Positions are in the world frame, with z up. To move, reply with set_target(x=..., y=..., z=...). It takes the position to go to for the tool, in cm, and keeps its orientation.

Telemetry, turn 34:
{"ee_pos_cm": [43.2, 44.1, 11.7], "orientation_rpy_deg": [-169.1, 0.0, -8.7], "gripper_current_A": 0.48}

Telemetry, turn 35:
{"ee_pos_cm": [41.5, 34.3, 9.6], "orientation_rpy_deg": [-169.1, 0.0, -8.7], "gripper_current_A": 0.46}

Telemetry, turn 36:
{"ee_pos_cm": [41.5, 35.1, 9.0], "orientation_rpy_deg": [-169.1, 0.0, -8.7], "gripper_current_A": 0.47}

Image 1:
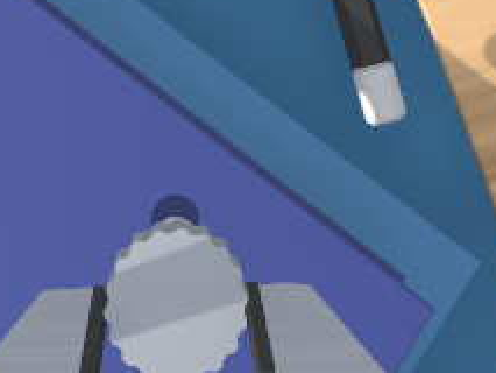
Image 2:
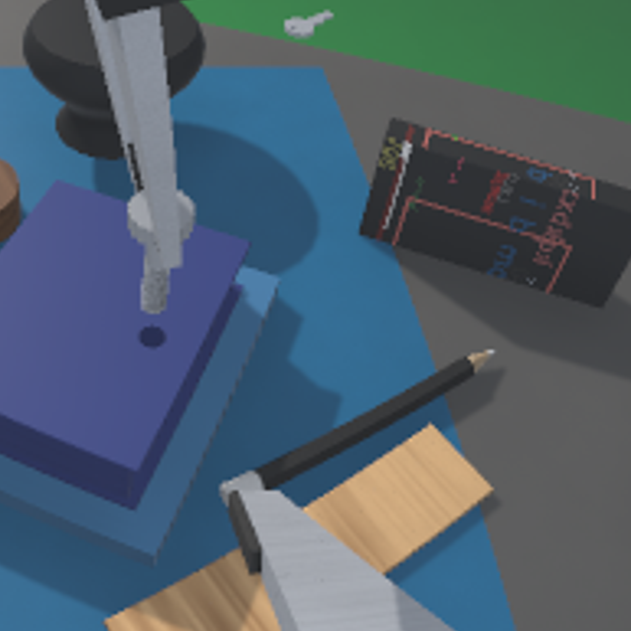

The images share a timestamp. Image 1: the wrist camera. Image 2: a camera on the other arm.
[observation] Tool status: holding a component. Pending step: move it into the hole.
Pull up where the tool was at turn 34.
[43.2, 44.1, 11.7]
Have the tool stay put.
set_target(x=41.5, y=35.1, z=9.0)
